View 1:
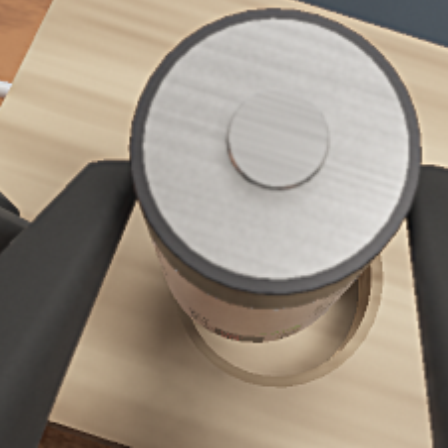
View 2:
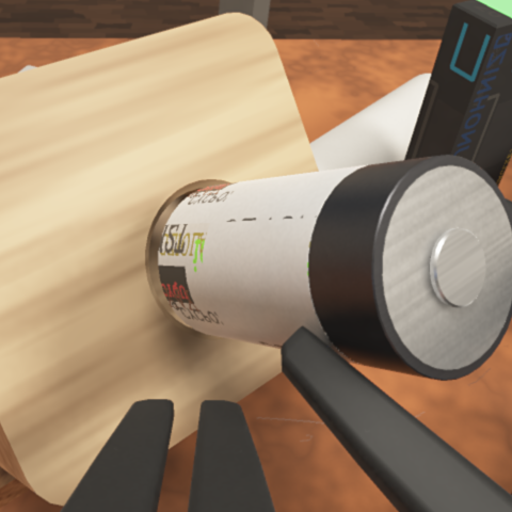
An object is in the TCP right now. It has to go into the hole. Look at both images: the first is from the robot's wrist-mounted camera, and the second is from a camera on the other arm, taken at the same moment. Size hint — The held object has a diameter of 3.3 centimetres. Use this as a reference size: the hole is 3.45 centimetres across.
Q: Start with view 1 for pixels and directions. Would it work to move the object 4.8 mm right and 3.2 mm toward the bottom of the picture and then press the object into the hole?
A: Yes. It's already straight, so go ahead.
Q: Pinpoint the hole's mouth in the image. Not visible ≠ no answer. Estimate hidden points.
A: (279, 271)
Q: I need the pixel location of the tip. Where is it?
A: (257, 238)
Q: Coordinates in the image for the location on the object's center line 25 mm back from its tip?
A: (264, 208)
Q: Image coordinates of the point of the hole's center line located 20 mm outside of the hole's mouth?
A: (290, 249)
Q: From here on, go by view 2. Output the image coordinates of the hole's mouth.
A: (216, 259)
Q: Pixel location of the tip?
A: (224, 260)
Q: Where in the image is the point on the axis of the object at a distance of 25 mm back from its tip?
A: (297, 262)
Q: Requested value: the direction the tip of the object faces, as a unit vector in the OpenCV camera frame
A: [-0.55, 0.00, 0.83]
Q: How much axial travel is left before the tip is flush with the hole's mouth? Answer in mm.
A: 11.8 mm
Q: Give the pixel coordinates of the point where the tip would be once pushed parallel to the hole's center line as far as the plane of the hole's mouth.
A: (195, 261)
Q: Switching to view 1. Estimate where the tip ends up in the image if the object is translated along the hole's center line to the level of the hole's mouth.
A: (253, 252)
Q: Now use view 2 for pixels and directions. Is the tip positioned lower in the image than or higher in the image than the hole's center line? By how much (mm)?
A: 0.4 mm lower
